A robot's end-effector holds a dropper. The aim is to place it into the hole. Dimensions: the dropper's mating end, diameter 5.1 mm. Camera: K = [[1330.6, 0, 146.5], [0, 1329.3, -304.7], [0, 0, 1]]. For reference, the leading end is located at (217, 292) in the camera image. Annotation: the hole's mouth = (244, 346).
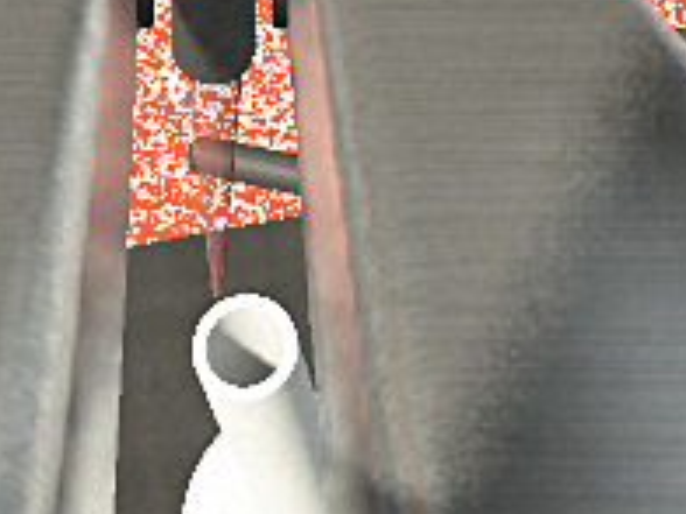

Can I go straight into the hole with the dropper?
No. Tilt the dropper's back end 8 deg left and 7 deg away from the camera, pivoting on its leading end. Shift the dropper 4.8 mm toward the camera. Then guide it straight in.
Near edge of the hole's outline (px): (258, 384)
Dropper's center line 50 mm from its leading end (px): (213, 19)
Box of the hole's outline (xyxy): [205, 307, 284, 387]
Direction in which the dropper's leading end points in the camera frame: [0.04, 0.75, 0.66]
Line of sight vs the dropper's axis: 24 deg
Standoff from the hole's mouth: 3.3 mm
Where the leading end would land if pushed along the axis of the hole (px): (223, 308)
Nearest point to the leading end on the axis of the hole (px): (239, 331)
